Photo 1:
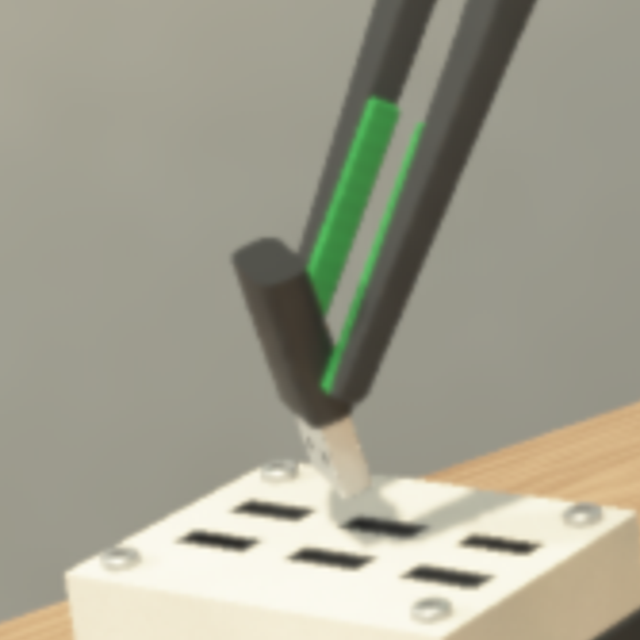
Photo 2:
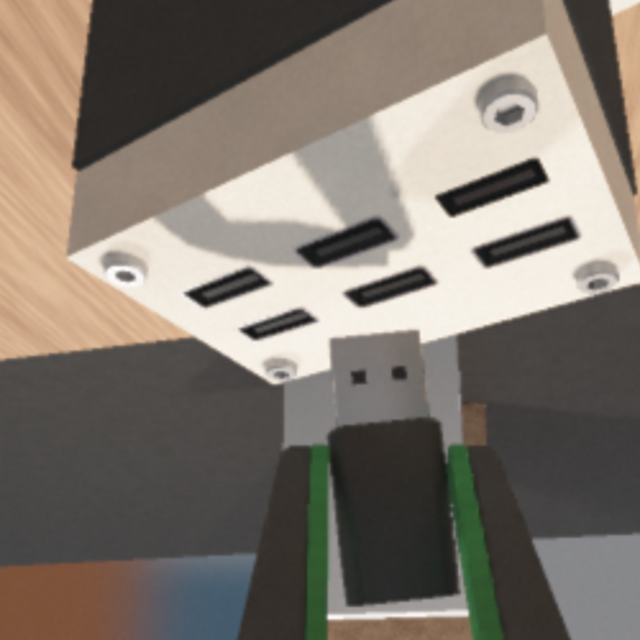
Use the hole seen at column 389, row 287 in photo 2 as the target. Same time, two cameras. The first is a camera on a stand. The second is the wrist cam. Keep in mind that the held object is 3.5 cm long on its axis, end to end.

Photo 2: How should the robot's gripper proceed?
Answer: Swing the held object's back end 5° left and 14° towards the camera, pivoting on its tip. Twist it 32° counterclockwise, as seen from its back end. Shift the held object 2.4 mm right and 4.4 mm away from the camera. Then guide it straight in.
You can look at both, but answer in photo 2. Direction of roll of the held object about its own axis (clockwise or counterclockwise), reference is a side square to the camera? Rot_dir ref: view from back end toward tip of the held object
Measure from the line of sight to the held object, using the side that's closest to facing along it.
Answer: Clockwise
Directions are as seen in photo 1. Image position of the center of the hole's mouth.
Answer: (330, 558)
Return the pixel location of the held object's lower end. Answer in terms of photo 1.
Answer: (343, 477)
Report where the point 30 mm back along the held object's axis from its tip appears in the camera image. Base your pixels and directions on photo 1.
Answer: (279, 292)
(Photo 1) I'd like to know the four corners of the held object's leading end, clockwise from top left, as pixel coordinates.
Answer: (313, 468), (341, 454), (374, 486), (345, 500)
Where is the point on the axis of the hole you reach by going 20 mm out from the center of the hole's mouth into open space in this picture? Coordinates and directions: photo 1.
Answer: (313, 421)
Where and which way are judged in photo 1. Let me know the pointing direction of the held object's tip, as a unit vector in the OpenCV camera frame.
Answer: [0.26, 0.86, 0.45]
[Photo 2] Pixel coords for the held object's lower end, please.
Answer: (373, 337)
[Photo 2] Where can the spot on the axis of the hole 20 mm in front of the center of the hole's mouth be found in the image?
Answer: (393, 417)
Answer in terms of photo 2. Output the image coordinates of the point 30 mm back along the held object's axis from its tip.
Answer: (398, 561)
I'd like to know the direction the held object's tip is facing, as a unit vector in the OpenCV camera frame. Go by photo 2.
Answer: [-0.11, -0.99, 0.07]
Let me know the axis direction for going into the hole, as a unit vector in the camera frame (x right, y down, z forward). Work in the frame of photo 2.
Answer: [0.00, -0.96, 0.30]
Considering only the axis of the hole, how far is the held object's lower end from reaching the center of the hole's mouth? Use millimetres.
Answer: 10.1 mm
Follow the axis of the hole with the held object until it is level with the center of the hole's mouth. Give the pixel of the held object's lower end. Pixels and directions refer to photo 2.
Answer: (371, 271)
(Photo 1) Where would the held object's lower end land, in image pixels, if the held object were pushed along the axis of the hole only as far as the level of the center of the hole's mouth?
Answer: (352, 545)
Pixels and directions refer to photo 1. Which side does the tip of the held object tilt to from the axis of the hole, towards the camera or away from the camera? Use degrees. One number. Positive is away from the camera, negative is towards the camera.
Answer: 10
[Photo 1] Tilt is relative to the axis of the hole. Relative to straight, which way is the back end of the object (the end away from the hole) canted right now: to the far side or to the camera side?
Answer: Camera side
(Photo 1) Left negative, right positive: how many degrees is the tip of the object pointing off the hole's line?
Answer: 11°
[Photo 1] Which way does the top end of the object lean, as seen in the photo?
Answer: Left
